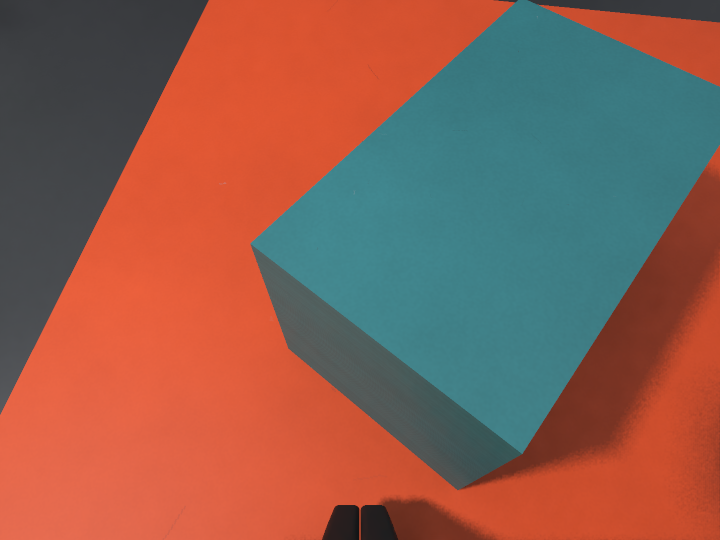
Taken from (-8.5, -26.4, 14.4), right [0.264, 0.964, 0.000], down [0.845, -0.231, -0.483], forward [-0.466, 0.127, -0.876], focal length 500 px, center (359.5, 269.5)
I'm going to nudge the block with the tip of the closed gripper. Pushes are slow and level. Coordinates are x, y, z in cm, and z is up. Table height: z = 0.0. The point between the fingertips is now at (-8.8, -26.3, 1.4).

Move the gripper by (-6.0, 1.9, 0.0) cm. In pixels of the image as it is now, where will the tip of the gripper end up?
(368, 288)

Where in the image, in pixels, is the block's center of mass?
(490, 239)

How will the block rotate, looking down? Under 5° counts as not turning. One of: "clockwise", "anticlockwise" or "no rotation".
clockwise

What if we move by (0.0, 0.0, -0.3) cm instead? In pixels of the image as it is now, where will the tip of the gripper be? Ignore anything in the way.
(360, 530)
